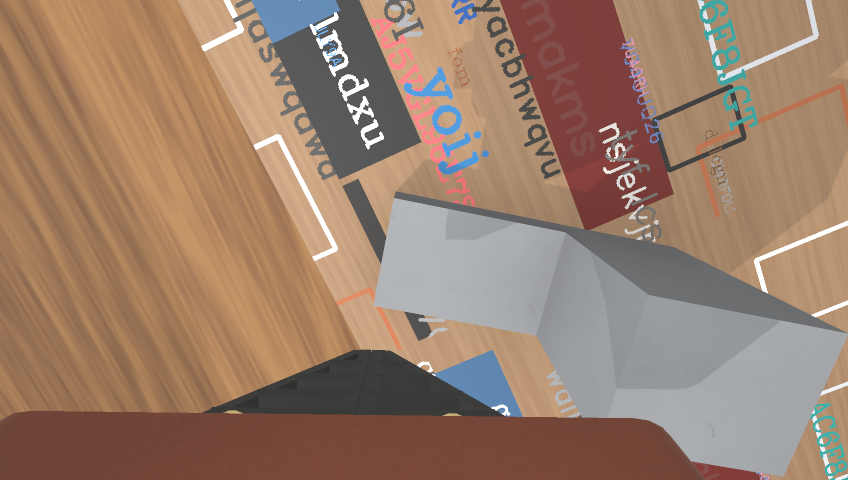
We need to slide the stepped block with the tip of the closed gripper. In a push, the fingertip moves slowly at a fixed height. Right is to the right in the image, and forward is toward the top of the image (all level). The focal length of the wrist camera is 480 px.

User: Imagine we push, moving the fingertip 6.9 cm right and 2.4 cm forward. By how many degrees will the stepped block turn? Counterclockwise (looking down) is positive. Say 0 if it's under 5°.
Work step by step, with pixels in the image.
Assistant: The push goes from (371, 358) to (634, 272).
In the image, it goes mostly right.
The center of mass is at (603, 310). Projected to the push's height, it's at (631, 338).
The push's line passes above the center of mass.
Pushing right, above the center of mass, turns it clockwise.
Answer: -19
